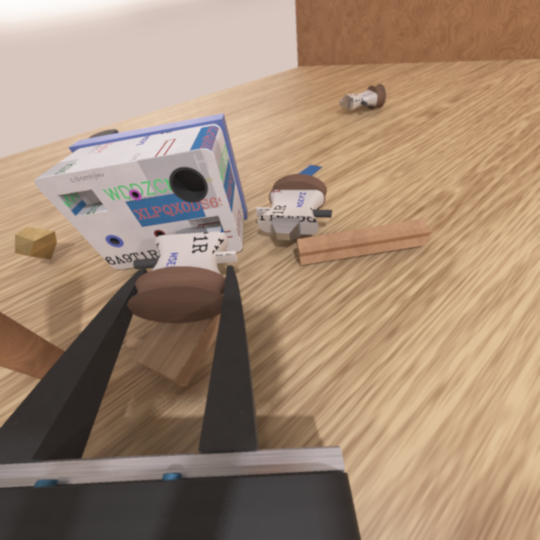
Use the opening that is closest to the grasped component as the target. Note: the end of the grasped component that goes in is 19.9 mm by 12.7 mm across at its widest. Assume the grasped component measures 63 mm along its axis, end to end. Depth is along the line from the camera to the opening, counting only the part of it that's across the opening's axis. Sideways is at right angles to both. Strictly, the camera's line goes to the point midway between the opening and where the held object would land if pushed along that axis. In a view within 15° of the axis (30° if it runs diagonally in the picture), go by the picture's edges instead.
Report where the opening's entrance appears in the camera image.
(206, 227)

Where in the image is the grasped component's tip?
(195, 230)

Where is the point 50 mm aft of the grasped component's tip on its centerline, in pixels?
(182, 286)

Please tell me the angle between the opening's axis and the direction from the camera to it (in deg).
37°

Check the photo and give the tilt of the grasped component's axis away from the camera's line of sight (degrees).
38°

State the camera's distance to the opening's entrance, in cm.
16.8 cm

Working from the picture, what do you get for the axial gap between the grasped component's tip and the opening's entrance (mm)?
3.0 mm

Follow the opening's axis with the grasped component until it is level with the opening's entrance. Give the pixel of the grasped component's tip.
(196, 228)

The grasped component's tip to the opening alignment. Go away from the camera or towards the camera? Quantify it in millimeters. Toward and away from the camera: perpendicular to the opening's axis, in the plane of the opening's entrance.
Towards, 3.5 mm

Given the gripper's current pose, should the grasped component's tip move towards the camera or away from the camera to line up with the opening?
Towards

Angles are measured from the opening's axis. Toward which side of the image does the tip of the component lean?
Left

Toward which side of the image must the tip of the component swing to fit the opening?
Right

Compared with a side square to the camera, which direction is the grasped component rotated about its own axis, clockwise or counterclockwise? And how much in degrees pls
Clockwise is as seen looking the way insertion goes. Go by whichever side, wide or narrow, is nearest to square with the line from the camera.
Counterclockwise, 23°
